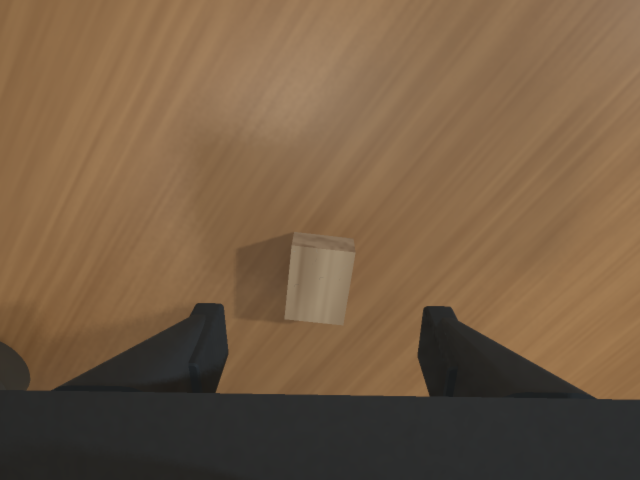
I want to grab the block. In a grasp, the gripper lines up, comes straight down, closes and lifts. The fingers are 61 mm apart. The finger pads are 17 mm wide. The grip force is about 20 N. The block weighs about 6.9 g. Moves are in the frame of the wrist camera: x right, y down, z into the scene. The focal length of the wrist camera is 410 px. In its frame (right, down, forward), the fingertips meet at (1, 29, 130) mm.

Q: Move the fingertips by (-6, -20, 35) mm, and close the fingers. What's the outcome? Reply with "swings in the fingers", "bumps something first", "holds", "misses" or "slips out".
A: holds
